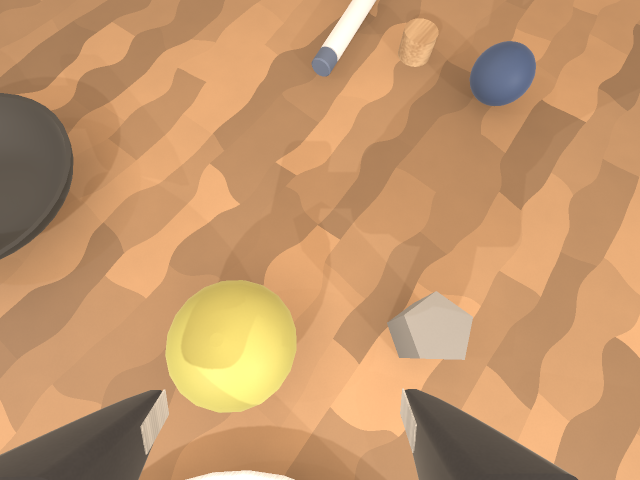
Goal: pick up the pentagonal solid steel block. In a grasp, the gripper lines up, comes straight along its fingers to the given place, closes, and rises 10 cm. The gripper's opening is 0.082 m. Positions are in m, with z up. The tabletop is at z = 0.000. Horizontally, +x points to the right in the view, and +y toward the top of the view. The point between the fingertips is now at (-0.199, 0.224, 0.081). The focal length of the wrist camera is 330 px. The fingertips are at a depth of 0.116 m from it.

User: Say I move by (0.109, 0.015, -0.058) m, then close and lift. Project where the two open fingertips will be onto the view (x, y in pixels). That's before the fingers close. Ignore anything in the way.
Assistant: (422, 355) and (574, 355)

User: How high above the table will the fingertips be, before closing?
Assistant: 0.023 m

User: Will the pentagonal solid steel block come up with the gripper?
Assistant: No.
